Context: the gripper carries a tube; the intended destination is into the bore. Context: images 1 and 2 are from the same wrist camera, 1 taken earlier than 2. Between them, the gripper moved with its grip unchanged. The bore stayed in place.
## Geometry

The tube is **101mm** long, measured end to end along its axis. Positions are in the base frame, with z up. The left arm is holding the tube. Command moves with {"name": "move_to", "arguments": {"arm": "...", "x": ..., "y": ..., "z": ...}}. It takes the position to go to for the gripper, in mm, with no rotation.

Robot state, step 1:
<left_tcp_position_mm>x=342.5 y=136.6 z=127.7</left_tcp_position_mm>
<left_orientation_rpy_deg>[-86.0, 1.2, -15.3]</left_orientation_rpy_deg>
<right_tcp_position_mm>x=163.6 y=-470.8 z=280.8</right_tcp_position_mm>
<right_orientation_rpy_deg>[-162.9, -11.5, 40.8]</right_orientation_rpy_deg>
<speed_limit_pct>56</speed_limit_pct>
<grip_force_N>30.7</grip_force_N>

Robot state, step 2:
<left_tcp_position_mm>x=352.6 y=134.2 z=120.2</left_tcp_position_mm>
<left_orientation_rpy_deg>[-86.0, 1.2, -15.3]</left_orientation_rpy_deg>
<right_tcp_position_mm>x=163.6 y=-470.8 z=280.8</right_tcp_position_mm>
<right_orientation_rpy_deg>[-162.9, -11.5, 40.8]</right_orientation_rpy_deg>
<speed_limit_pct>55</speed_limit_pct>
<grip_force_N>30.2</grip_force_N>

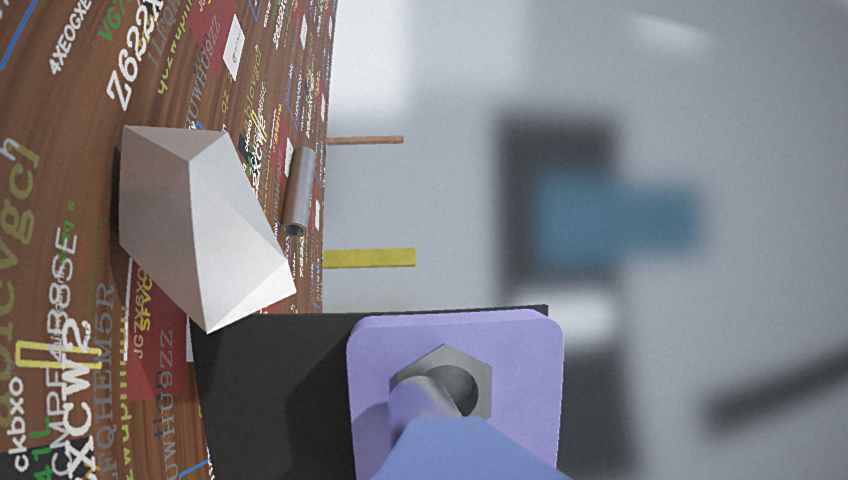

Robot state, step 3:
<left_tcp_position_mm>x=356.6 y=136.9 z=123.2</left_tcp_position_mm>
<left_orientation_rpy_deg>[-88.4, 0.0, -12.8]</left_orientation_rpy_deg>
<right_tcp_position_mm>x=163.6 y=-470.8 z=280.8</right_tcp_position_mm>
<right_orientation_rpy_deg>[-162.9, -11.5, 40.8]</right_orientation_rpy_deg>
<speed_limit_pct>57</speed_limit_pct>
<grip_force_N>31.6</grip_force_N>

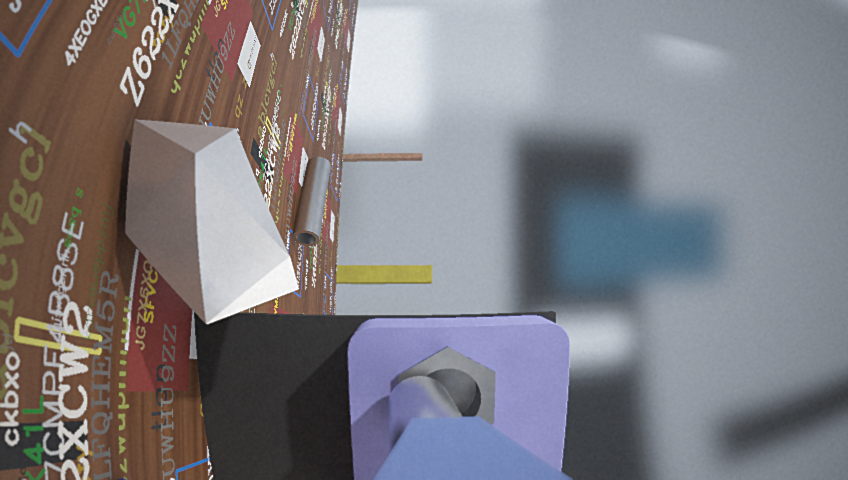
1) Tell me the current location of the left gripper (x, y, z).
x=356.6 y=136.9 z=123.2
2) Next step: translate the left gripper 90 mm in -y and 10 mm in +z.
{"name": "move_to", "arguments": {"arm": "left", "x": 356.6, "y": 46.9, "z": 133.2}}
